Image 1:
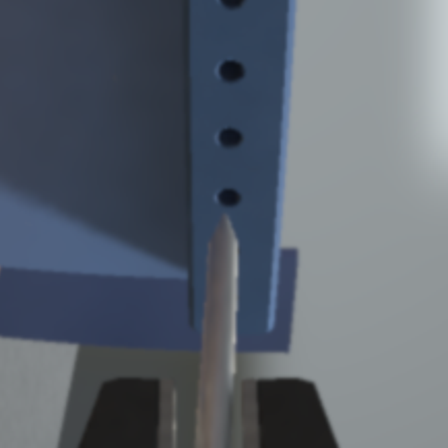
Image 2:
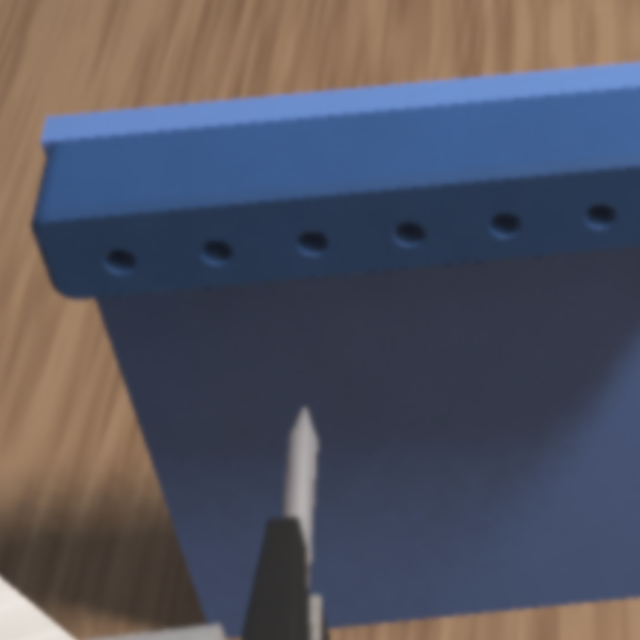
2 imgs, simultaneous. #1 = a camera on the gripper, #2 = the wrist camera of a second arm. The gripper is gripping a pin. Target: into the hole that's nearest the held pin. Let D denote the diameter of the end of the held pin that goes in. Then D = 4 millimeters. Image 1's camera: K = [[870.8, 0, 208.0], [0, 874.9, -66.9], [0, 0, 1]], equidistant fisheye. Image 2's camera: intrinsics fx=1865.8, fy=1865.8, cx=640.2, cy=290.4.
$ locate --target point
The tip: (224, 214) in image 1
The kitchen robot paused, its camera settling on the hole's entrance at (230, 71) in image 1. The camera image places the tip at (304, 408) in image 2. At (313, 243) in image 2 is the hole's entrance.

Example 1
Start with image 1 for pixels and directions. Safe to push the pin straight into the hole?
Yes. It's lined up and straight, so push it straight in.
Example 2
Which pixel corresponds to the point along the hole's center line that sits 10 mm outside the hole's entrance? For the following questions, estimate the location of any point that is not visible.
(229, 106)
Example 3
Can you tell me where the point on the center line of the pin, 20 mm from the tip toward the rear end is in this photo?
(219, 323)
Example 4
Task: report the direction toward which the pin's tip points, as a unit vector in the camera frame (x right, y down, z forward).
[0.05, -0.44, 0.90]
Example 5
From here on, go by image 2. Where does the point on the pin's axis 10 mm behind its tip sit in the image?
(301, 460)
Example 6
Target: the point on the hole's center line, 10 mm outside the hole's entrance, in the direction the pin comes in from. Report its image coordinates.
(310, 287)
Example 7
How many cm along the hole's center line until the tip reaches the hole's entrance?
3.56 cm
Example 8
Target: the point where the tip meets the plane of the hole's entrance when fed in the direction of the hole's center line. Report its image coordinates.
(314, 244)
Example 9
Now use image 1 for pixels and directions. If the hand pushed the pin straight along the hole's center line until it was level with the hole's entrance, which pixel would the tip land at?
(229, 72)
